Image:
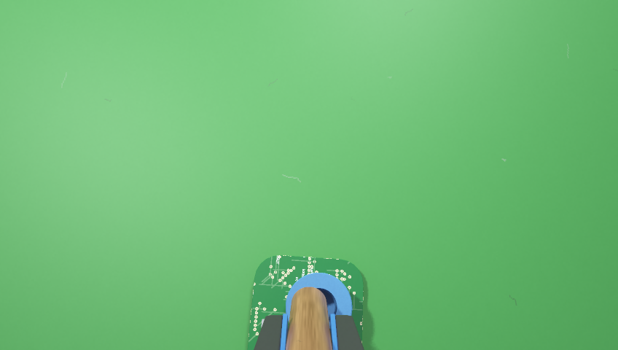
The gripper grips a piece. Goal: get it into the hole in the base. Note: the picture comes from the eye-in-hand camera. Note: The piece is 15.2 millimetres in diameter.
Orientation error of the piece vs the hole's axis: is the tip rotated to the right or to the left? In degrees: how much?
right, 1°
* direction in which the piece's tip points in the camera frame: [0.00, -0.04, 1.00]
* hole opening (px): (318, 306)
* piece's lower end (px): (308, 304)
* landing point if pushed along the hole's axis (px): (308, 304)
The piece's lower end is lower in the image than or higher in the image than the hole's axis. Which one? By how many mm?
higher, 1.0 mm
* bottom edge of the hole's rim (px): (319, 325)
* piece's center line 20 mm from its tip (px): (308, 322)
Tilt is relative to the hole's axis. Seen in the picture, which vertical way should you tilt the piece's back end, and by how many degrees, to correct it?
Up, 19°
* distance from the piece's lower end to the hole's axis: 4.6 mm
